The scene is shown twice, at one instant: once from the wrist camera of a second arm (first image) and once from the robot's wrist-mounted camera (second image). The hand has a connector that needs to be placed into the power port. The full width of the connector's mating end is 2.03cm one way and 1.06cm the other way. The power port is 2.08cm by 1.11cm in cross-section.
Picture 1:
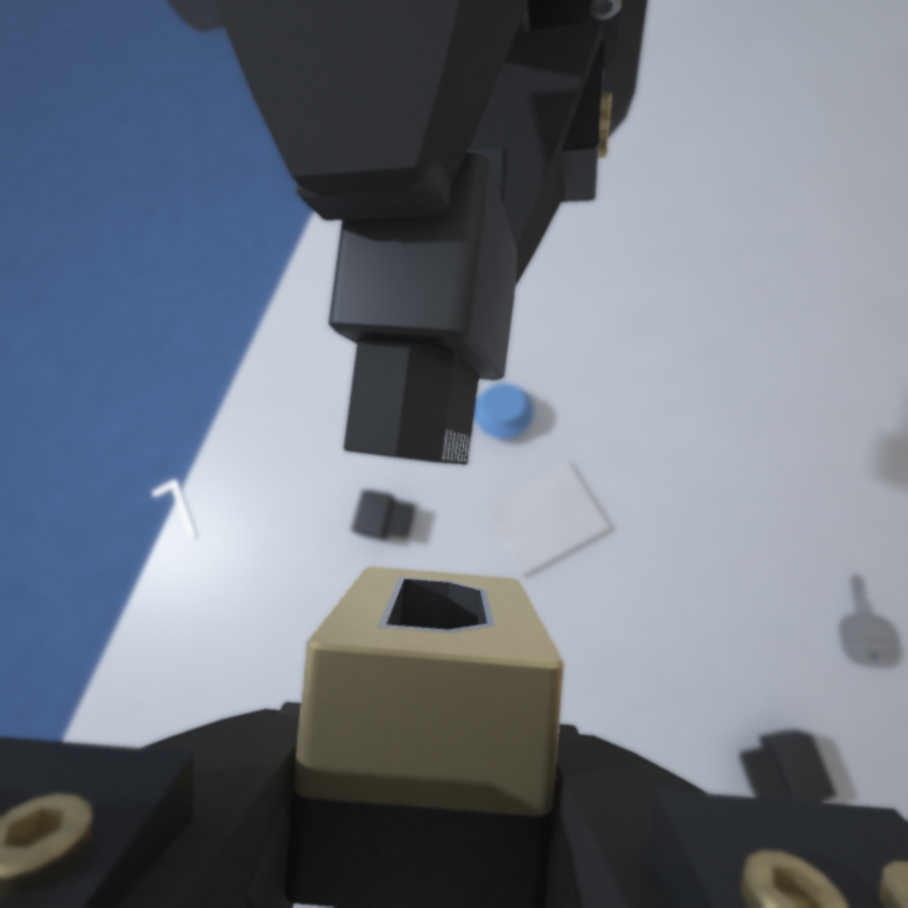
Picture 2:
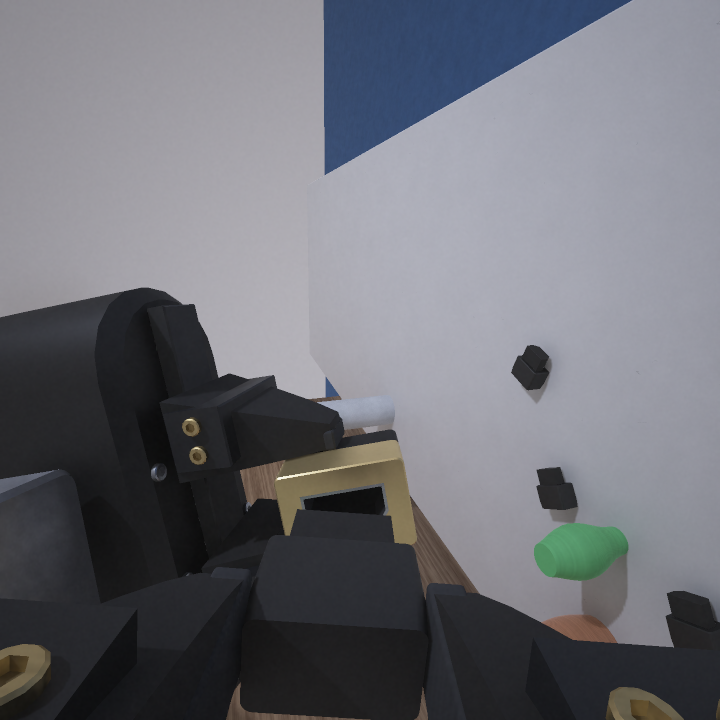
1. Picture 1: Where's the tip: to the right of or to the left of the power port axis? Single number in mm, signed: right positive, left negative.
-4.6
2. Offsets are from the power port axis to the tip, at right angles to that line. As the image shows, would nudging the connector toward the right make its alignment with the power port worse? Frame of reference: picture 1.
No
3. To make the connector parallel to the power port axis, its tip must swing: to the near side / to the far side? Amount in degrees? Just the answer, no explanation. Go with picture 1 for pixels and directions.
Near side, 0.4°
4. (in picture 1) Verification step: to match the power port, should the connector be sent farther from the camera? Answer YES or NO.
NO
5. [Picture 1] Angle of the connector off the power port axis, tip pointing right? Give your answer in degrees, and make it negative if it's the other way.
-2.4
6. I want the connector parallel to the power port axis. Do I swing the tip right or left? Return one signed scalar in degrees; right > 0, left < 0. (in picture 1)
2.4
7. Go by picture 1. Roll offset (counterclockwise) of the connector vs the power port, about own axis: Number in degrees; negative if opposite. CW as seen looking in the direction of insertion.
-14.8
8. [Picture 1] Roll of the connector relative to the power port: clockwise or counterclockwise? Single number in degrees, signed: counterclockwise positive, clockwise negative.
-14.8
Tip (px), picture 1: [416, 459]
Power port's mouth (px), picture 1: [439, 601]
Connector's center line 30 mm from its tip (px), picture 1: [445, 229]
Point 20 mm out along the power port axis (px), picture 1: [453, 444]
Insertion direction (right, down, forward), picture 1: [-0.08, 1.00, -0.01]
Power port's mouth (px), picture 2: [346, 512]
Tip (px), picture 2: [342, 533]
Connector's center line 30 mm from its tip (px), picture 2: [333, 659]
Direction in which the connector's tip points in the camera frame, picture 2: [0.00, -0.18, 0.98]
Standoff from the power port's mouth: 17.7 mm
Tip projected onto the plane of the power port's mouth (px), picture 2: [345, 495]
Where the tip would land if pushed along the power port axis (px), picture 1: [404, 597]
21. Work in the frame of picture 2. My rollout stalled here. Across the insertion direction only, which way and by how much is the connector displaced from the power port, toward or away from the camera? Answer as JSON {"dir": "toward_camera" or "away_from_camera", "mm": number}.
{"dir": "toward_camera", "mm": 4.6}
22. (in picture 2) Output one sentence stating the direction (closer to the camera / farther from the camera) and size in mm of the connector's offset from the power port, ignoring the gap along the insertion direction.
The connector is 4.6 mm closer to the camera.
